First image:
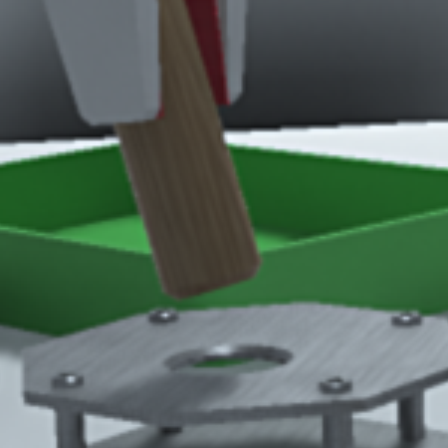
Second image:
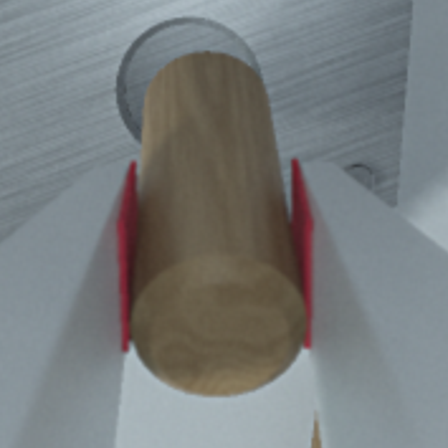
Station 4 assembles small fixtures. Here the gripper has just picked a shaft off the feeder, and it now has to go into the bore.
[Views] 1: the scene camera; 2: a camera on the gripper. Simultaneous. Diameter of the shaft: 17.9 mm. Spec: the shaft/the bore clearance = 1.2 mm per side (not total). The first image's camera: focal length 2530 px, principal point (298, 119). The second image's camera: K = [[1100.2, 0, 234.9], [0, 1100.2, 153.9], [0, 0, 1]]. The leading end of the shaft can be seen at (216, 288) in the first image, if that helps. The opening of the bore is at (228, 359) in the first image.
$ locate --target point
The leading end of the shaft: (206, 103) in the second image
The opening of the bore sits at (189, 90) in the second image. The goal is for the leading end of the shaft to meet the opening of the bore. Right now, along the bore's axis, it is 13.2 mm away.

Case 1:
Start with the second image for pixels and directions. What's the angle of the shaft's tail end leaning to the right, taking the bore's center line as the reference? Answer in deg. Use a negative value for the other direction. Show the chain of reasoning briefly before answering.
Tip at (206, 103)
50 mm back along its center line: (218, 310)
If it were straight, that would be at (209, 181)
The difference has a component of 8.2 px to the right
At about 9.86 px/mm, that's 8.2 / 9.86 = 0.8 mm
Its tail end leans asin(0.8 / 50) = 1° that way, so its tip points to the left
=> 1
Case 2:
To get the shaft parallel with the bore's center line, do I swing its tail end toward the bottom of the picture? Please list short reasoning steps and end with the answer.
Tip at (206, 103)
50 mm back along its center line: (218, 310)
If it were straight, that would be at (209, 181)
The difference has a component of 134.2 px toward the bottom of the picture
At about 9.49 px/mm, that's 134.2 / 9.49 = 14.1 mm
Its tail end leans asin(14.1 / 50) = 16° that way, so its tip points toward the top of the picture
=> No
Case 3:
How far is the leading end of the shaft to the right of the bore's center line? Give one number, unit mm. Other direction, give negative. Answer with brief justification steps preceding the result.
Tip at (206, 103), bore at (189, 90)
Gap along the axis ≈ 13.2 mm
Pushed straight in, it lands at (205, 90)
Its miss has a component of 16.1 px to the right
Scale that way ≈ 6.44 px/mm
Offset = 16.1 / 6.44 = 2.5 mm
=> 2.5
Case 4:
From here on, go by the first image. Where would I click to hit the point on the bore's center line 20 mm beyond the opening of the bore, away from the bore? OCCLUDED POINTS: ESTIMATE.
(222, 247)
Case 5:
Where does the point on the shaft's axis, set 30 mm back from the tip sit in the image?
(166, 123)
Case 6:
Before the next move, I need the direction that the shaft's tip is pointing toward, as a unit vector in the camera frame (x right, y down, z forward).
[0.29, 0.96, -0.02]
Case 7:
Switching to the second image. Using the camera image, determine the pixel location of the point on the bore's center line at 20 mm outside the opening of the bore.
(188, 111)
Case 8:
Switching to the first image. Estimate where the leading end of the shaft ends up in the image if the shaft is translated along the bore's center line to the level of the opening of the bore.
(220, 362)
